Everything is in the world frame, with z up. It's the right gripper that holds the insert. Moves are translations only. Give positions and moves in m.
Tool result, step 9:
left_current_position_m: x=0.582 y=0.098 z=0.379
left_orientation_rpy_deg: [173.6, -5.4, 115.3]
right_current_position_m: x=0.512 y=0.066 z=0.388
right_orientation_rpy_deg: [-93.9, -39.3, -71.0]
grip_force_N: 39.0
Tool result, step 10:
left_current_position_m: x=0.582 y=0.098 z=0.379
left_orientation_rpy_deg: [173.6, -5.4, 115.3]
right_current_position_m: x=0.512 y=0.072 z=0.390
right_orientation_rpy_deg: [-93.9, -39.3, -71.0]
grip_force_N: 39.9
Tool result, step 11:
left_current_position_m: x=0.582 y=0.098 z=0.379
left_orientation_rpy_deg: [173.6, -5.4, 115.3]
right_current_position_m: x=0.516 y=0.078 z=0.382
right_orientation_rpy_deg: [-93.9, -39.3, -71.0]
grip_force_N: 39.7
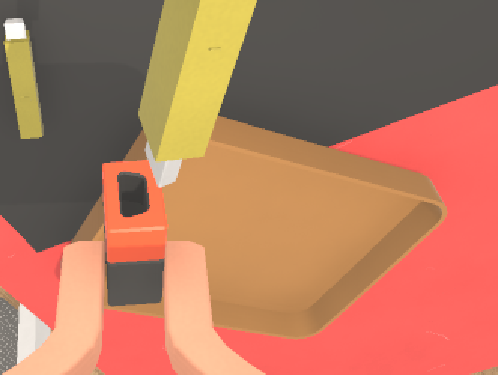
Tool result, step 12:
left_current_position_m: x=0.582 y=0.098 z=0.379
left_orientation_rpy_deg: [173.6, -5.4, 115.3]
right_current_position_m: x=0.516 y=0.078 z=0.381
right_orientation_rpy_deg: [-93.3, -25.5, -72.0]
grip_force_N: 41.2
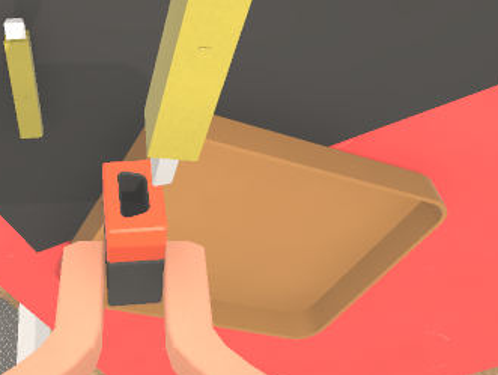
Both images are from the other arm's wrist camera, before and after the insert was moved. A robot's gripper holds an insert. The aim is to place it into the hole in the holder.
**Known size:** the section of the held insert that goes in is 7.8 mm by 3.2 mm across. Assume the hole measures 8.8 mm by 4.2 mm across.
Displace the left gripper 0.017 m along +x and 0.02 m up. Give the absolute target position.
x=0.599 y=0.098 z=0.399
